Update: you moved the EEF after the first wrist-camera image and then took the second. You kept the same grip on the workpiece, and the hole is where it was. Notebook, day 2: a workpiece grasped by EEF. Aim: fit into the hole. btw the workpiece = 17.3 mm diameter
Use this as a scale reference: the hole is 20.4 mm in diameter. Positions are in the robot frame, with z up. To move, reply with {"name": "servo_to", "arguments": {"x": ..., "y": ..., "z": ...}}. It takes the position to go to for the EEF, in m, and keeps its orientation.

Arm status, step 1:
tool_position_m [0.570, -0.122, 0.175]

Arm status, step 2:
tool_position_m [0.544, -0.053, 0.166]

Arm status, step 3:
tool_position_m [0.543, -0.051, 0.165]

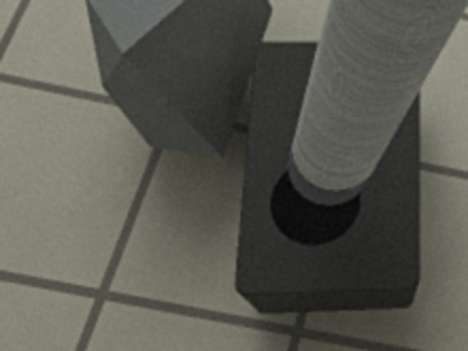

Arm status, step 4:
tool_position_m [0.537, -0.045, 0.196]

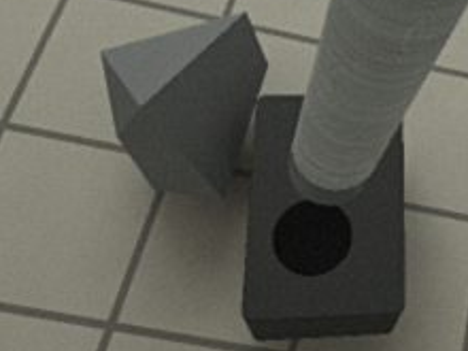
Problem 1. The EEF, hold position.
{"name": "servo_to", "arguments": {"x": 0.537, "y": -0.045, "z": 0.196}}

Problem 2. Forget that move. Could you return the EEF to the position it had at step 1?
{"name": "servo_to", "arguments": {"x": 0.570, "y": -0.122, "z": 0.175}}
